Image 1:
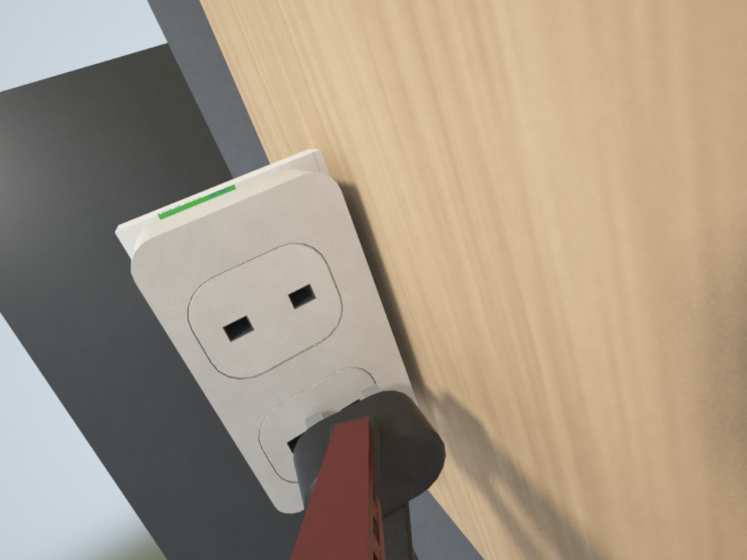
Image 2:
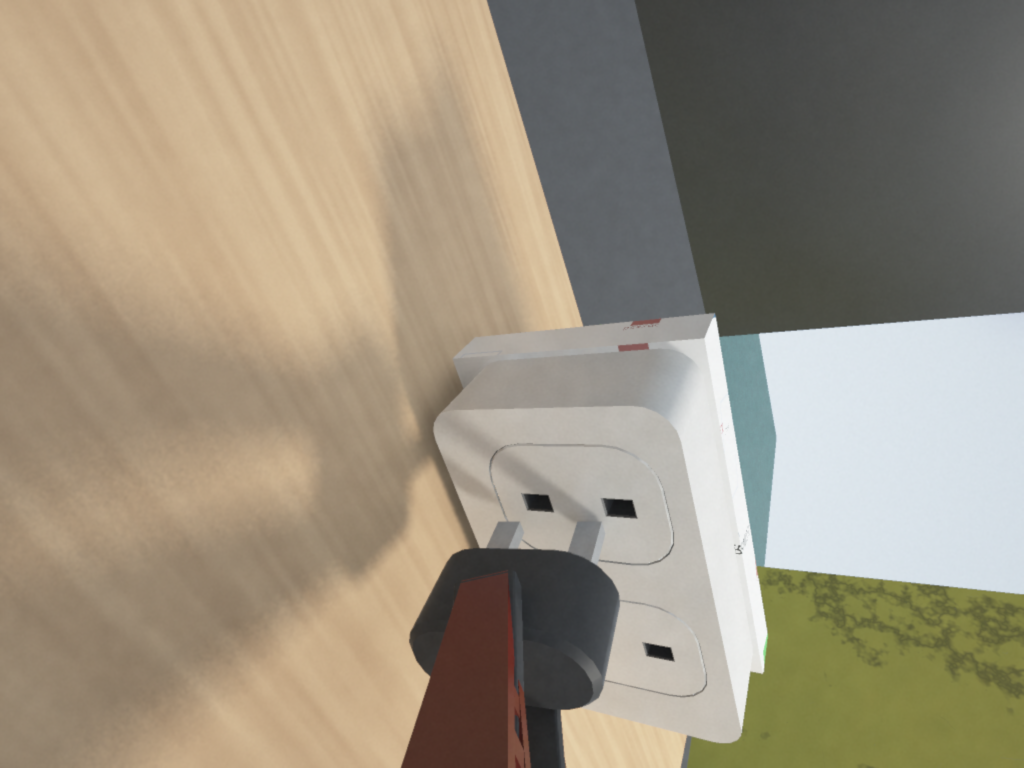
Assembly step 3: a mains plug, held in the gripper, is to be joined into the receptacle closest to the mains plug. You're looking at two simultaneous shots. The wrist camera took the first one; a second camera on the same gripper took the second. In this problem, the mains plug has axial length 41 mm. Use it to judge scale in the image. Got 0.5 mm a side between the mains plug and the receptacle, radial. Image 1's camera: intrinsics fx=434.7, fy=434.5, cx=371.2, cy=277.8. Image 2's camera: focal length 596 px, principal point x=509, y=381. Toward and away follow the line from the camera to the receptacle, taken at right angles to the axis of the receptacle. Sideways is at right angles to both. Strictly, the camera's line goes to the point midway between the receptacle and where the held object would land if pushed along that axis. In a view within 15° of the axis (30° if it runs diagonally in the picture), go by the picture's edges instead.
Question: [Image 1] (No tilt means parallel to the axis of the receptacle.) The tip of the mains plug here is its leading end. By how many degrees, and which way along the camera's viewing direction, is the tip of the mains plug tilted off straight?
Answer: 3° away from the camera

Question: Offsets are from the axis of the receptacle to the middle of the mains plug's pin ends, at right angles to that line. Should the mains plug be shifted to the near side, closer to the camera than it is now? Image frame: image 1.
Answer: No

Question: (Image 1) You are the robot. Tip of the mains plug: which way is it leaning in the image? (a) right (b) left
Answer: a

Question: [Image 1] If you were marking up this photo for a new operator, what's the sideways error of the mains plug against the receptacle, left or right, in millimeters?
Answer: Right, 8.8 mm

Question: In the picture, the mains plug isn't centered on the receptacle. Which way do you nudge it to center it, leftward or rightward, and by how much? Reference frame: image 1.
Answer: Leftward, 8.8 mm
